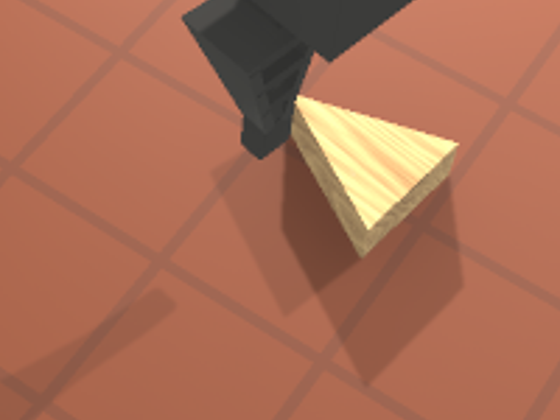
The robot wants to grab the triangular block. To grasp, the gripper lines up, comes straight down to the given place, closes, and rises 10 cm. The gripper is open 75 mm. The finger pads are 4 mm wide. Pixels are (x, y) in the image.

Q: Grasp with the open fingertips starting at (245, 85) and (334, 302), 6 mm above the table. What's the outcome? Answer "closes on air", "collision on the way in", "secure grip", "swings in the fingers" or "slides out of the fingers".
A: closes on air
